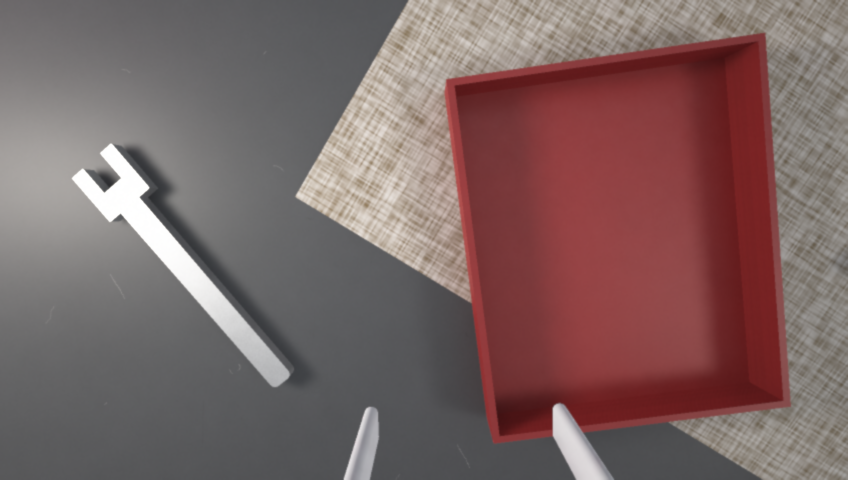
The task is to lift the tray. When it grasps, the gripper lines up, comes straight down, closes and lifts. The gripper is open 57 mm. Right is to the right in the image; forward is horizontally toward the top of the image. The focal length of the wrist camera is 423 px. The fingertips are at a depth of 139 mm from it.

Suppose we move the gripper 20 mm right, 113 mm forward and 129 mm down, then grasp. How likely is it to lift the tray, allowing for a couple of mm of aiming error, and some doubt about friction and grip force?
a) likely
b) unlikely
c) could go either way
a

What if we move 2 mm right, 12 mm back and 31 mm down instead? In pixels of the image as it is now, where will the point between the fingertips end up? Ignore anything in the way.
(463, 412)

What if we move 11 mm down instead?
(462, 406)

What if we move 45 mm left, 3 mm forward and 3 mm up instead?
(326, 418)

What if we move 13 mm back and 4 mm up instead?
(465, 468)

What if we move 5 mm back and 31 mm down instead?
(458, 395)

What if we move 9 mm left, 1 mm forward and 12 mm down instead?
(436, 403)

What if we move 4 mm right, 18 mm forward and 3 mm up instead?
(479, 372)
